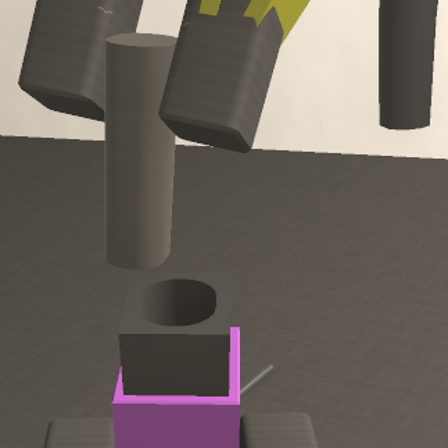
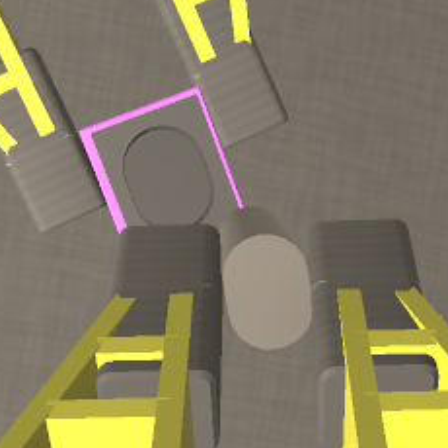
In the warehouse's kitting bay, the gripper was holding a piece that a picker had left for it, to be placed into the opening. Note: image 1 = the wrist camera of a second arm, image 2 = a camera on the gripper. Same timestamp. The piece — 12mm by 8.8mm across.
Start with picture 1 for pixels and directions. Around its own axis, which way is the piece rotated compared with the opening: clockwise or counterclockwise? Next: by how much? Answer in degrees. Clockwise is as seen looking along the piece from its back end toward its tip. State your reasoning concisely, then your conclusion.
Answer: Across its tip, its midline runs from (109, 250) to (166, 258)
Matched to the opening, that would run from (108, 252) to (167, 256)
So it's rolled about 11° clockwise
Answer: 11° clockwise
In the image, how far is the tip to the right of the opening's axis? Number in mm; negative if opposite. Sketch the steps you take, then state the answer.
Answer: Tip at (137, 254), opening at (177, 301)
Gap along the axis ≈ 1.2 mm
Pushed straight in, it lands at (138, 261)
Its miss has a component of 37.9 px left
Scale that way ≈ 6.99 px/mm
Offset = 37.9 / 6.99 = 5.4 mm
Answer: -5.4
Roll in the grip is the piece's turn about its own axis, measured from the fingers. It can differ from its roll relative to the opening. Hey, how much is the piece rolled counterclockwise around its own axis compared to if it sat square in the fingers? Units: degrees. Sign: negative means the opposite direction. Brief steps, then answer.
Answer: Across its tip, its midline runs from (109, 250) to (166, 258)
Square in the fingers, that would run from (111, 248) to (164, 259)
So it's rolled about 8° counterclockwise
Answer: 8
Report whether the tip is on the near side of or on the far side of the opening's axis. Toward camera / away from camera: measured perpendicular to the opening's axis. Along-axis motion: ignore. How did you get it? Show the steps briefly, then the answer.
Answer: Tip at (137, 254), opening at (177, 301)
Gap along the axis ≈ 1.2 mm
Pushed straight in, it lands at (138, 261)
Its miss has a component of 41.5 px to the far side
Scale that way ≈ 3.16 px/mm
Offset = 41.5 / 3.16 = 13.1 mm
Answer: far side
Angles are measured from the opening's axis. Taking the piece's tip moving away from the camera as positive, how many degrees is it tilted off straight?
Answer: -3°
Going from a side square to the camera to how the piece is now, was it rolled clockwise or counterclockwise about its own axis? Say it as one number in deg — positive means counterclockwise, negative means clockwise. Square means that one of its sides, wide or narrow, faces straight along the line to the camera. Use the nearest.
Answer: -16
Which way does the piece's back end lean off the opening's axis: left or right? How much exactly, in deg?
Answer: 5° right
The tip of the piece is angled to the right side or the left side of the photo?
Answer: It is angled to the left side.
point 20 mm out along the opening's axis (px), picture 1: (173, 151)
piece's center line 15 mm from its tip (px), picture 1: (140, 149)
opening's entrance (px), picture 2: (168, 179)
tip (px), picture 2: (253, 252)
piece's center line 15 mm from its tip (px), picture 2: (260, 271)
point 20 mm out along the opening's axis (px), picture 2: (173, 177)
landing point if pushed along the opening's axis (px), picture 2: (252, 252)
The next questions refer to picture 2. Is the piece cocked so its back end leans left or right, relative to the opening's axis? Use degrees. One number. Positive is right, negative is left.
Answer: -3
